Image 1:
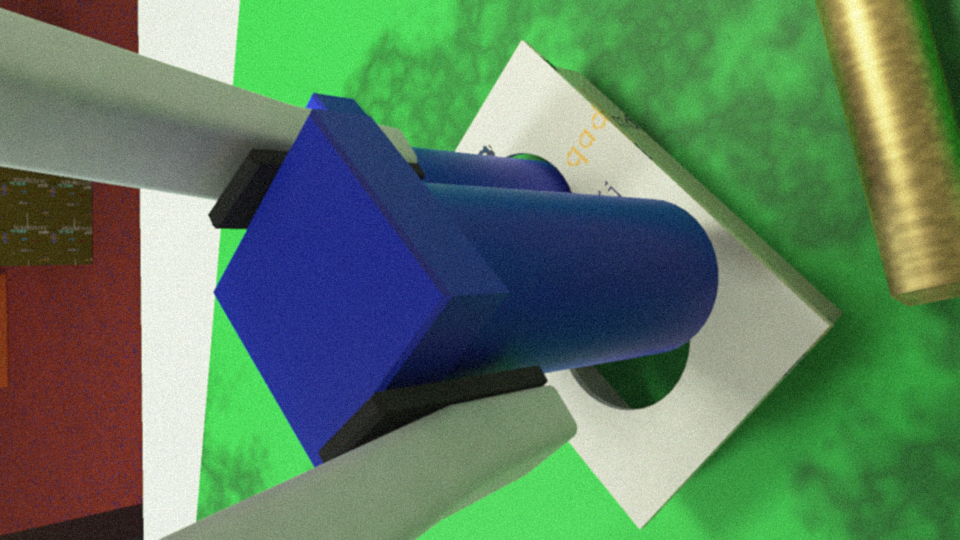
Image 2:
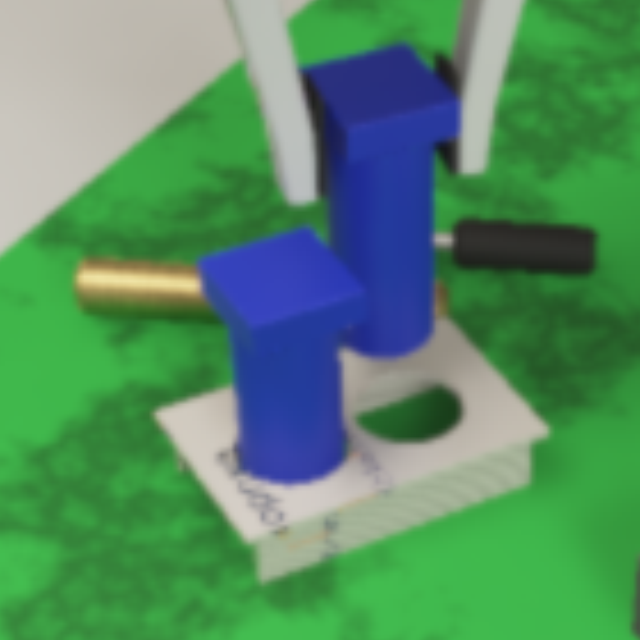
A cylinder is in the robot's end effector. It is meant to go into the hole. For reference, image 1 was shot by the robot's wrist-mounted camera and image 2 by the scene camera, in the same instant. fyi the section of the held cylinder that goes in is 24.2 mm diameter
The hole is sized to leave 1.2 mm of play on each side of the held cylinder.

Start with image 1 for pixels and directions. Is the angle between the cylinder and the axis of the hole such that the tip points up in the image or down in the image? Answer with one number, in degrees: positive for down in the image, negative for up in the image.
0
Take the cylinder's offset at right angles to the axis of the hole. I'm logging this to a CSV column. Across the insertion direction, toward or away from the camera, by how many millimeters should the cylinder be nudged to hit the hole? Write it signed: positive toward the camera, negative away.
-13.5
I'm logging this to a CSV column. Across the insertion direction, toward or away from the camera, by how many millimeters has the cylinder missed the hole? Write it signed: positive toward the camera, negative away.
13.5
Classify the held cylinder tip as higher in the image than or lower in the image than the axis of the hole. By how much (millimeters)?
Higher, 9.2 mm
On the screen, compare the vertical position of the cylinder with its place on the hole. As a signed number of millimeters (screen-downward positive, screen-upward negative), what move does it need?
+9.2 mm
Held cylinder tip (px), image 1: (647, 276)
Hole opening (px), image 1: (621, 334)
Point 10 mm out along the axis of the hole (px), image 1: (589, 338)
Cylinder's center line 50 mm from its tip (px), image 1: (421, 288)
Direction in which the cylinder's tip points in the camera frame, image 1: [0.66, -0.02, 0.75]
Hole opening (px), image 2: (408, 407)
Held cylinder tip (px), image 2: (382, 326)
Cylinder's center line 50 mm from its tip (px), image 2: (379, 145)
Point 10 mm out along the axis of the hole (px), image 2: (407, 374)
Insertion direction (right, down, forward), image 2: [-0.06, 0.71, 0.70]
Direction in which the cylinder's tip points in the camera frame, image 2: [-0.06, 0.71, 0.70]
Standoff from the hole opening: 12.0 mm
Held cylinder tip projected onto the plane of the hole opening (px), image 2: (383, 366)
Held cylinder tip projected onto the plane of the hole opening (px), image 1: (684, 274)
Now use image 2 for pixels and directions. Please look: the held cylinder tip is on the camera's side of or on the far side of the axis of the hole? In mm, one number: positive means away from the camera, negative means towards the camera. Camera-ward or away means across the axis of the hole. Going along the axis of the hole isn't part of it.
15.3
